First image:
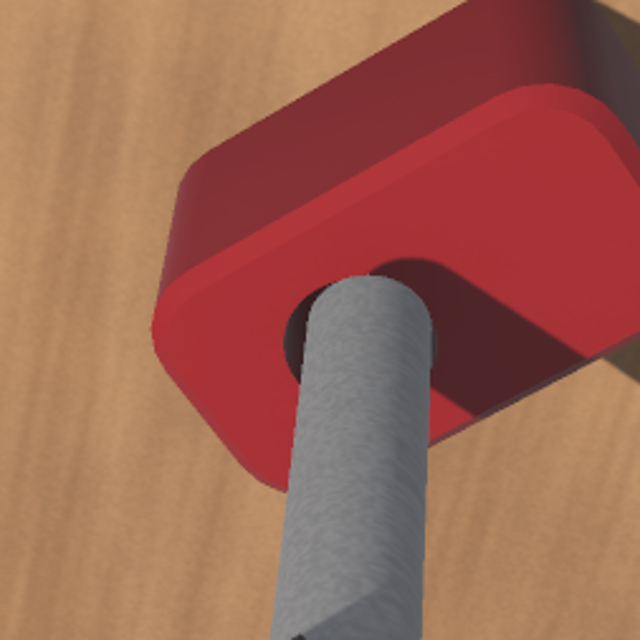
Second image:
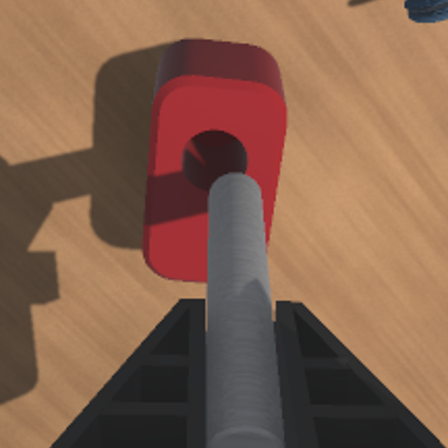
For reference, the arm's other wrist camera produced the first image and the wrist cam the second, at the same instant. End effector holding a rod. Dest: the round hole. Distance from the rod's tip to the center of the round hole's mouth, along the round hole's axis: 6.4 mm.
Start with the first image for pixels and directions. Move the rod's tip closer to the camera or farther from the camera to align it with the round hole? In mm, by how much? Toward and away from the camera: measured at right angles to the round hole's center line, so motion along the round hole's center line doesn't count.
Farther, 6 mm
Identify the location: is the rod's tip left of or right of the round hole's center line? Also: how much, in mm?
Right, 1 mm
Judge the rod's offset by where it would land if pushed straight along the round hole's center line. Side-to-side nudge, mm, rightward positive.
-1 mm
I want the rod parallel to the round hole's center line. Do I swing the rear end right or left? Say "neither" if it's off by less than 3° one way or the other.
neither
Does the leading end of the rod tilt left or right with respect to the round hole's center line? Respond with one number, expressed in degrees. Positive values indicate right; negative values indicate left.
+1
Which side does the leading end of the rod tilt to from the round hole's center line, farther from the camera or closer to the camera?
Closer
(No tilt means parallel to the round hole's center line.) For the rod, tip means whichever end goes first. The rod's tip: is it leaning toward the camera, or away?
toward
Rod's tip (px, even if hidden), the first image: (370, 324)
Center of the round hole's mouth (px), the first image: (360, 345)
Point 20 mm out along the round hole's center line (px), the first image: (355, 475)
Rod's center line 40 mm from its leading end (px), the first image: (346, 636)
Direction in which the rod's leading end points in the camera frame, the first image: [0.06, -0.46, 0.88]
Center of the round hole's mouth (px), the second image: (214, 161)
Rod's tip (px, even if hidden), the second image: (235, 196)
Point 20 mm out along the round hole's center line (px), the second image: (214, 206)
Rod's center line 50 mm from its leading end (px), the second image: (239, 330)
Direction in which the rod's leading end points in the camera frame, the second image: [-0.03, -0.52, 0.86]
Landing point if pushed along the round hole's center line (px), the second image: (234, 182)
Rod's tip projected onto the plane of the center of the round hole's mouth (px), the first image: (371, 285)
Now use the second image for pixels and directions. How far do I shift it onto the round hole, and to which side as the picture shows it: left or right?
4 mm to the left
